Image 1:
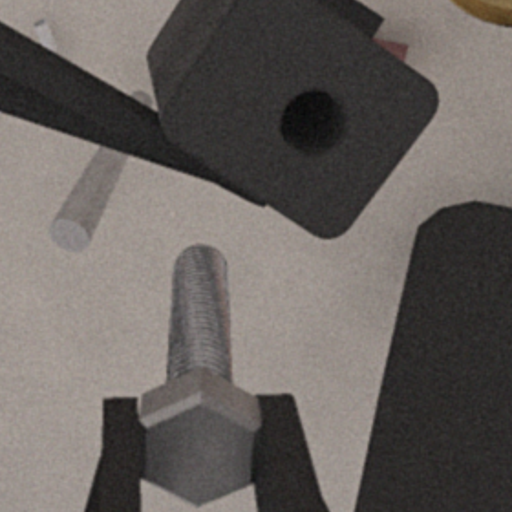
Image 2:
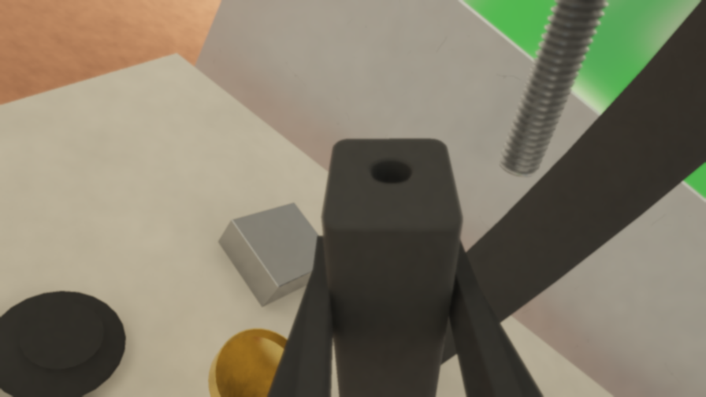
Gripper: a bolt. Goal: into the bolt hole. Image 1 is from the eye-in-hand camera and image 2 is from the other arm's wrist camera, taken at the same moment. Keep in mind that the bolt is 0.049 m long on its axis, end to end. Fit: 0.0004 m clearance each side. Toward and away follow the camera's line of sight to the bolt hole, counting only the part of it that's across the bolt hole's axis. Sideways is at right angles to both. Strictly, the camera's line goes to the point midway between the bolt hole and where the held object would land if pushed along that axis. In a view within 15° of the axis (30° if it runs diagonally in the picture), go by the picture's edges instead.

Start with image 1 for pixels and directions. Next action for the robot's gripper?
Tilt the bolt's tail end 6 degrees right and 3 degrees to the near side, pivoting on its leading end. Shift the bolt 23.1 mm right and 10.5 mm to the near side. Then push it straight in.
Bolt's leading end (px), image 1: (200, 268)
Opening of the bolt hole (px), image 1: (312, 123)
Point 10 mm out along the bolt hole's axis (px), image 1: (326, 136)
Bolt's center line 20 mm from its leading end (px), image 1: (199, 329)
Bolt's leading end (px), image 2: (517, 166)
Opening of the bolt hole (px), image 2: (391, 170)
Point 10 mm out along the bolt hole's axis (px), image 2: (392, 127)
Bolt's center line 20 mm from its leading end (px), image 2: (553, 71)
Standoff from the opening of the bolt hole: 1.9 mm
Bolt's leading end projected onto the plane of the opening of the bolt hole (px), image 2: (515, 174)
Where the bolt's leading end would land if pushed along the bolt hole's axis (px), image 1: (199, 264)
